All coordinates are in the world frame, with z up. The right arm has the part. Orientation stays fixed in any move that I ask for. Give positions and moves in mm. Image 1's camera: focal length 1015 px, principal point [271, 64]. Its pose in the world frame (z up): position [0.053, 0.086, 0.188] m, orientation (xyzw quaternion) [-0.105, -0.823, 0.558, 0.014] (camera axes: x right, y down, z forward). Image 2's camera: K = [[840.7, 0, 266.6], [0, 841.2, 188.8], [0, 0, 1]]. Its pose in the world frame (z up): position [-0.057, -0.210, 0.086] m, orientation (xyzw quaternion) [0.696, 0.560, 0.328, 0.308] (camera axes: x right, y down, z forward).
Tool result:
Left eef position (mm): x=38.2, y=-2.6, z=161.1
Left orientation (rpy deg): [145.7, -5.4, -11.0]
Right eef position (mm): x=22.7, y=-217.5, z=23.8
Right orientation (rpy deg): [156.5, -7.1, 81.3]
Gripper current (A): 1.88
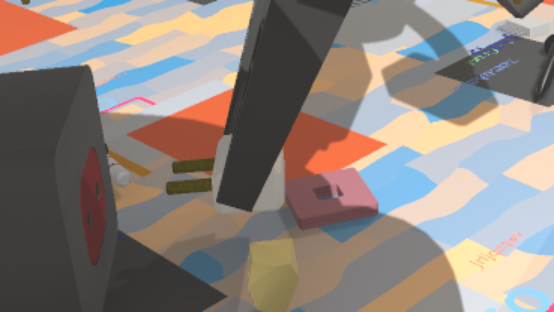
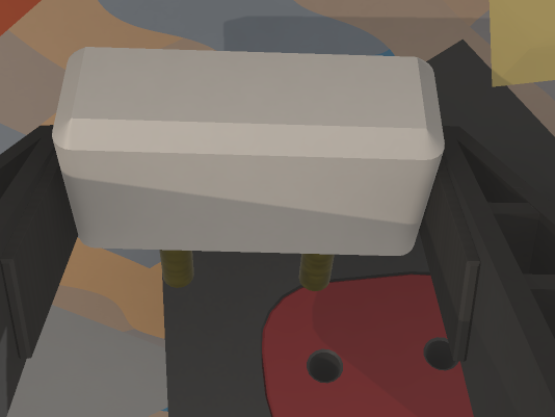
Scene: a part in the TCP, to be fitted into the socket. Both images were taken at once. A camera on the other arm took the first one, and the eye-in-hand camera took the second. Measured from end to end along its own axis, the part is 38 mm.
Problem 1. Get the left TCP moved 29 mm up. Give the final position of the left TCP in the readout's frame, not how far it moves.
x=38.2, y=-2.6, z=190.1
